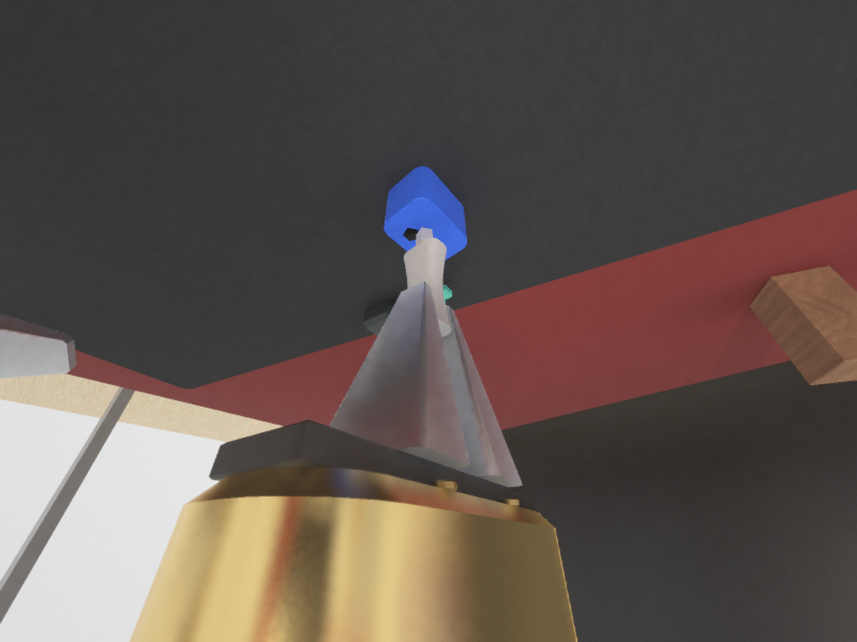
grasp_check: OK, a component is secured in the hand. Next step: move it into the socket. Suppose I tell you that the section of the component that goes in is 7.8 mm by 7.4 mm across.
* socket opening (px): [411, 234]
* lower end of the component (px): [425, 233]
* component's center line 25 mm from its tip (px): [425, 274]
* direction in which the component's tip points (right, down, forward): [0.00, -0.82, 0.58]
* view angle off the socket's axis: 39 degrees

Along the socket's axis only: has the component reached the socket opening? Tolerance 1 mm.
no
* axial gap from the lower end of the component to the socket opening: 4.8 mm
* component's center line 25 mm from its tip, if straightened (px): [424, 273]
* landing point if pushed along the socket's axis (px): [425, 227]

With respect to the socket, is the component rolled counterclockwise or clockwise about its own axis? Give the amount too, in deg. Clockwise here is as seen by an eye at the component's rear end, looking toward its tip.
0 degrees

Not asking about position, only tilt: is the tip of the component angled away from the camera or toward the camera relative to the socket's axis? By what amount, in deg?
0 degrees

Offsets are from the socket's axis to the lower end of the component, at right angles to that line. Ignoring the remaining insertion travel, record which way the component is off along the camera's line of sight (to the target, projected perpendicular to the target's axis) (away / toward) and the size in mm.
Toward, 4.6 mm

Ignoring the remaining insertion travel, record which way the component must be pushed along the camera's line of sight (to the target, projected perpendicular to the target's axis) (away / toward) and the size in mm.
Away, 4.6 mm
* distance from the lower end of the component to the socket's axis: 7.7 mm
